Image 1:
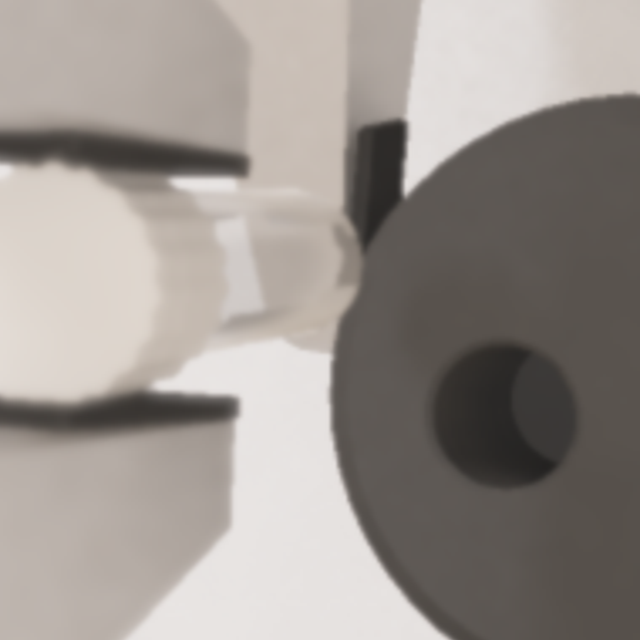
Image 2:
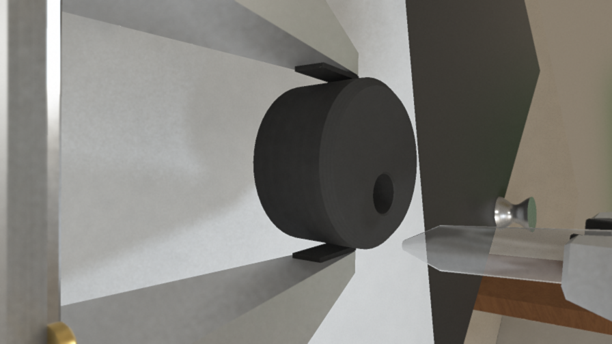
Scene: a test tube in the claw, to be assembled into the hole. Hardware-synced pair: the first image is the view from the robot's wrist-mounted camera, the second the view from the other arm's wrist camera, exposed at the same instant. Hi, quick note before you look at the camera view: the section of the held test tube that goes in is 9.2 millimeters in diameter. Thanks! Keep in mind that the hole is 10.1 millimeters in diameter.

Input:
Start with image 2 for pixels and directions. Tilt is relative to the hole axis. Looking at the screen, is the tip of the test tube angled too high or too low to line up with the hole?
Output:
Too low
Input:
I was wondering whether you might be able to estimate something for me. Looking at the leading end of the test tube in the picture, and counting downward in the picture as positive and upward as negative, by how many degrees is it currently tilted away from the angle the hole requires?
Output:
+5°
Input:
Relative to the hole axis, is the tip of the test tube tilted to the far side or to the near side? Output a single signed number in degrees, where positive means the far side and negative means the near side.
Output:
0
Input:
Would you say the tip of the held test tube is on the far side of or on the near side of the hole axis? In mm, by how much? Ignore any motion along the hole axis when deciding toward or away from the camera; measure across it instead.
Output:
8.2 mm to the near side
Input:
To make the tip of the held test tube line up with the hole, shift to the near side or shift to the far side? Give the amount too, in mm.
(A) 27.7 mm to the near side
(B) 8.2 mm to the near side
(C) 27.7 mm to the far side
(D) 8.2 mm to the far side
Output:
D
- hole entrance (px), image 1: (501,417)
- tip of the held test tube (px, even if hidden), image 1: (328,259)
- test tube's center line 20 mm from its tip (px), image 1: (229,268)
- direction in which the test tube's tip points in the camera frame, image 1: [0.44, -0.06, 0.90]
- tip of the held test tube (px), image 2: (404,245)
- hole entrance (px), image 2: (385,193)
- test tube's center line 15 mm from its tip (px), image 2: (475,250)
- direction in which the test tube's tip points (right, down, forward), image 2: [-0.76, 0.06, 0.65]
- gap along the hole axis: 10.7 mm
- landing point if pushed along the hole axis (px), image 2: (362,238)
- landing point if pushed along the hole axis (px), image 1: (382,260)
